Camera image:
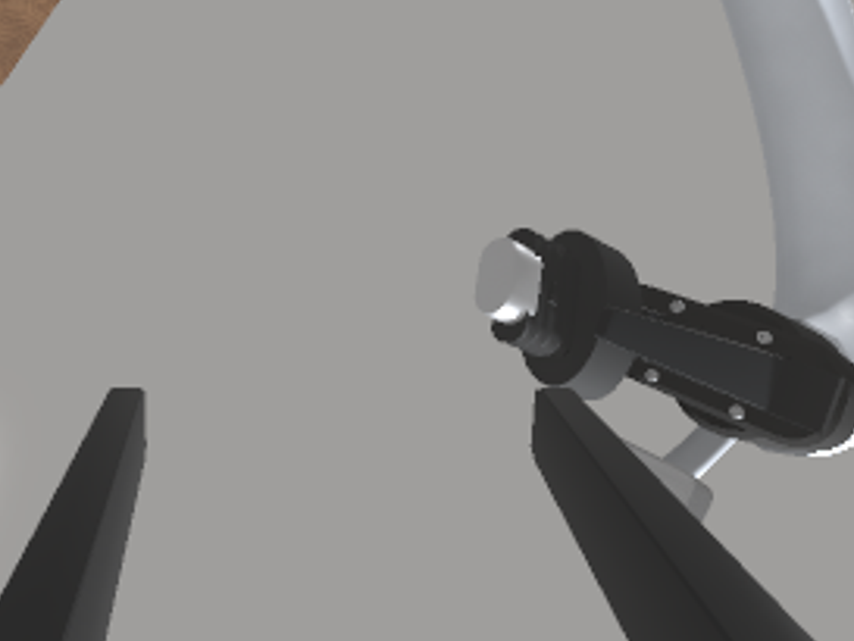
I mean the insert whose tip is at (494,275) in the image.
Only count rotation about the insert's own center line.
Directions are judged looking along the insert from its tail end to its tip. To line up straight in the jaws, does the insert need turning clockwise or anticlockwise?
anticlockwise
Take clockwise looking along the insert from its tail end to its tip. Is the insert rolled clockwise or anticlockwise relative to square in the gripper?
clockwise
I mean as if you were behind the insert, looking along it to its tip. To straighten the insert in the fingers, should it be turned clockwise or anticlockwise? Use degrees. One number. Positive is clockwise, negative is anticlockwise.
-18
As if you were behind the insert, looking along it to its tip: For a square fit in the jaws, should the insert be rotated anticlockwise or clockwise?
anticlockwise
